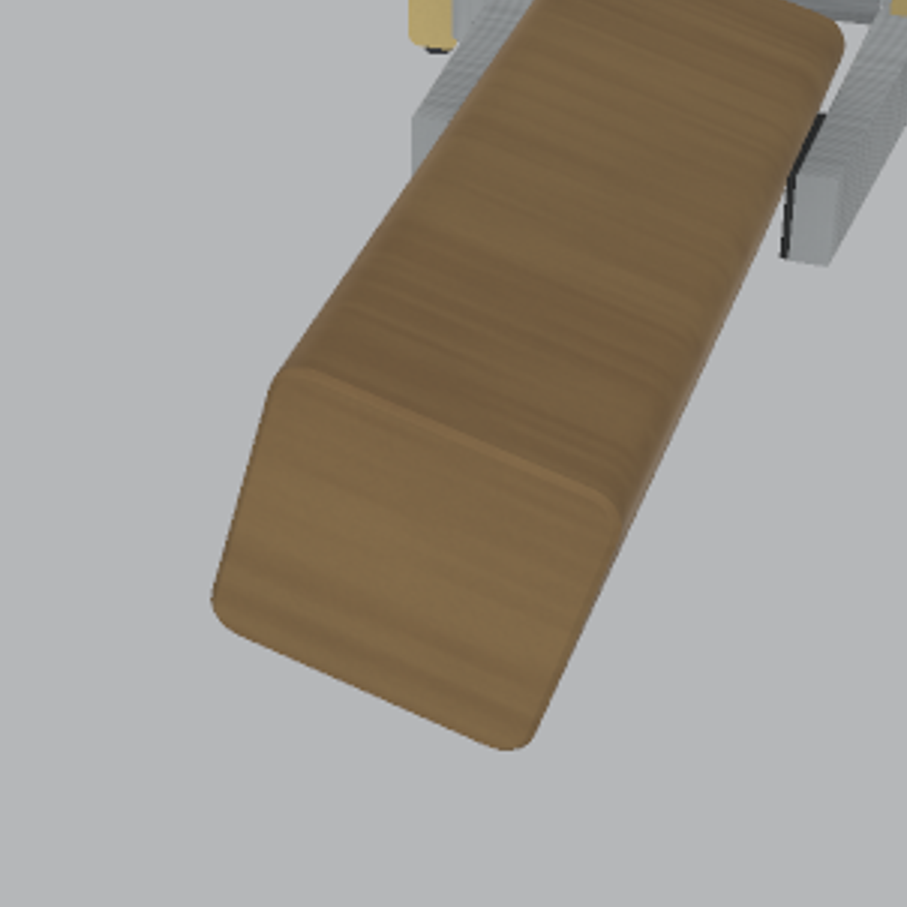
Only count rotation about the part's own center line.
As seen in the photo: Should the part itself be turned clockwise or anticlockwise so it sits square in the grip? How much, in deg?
anticlockwise, 16 deg
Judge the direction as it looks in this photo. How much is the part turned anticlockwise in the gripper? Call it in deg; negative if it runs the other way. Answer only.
-16
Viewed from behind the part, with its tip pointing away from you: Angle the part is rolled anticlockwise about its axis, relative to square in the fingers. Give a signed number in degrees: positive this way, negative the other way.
+16
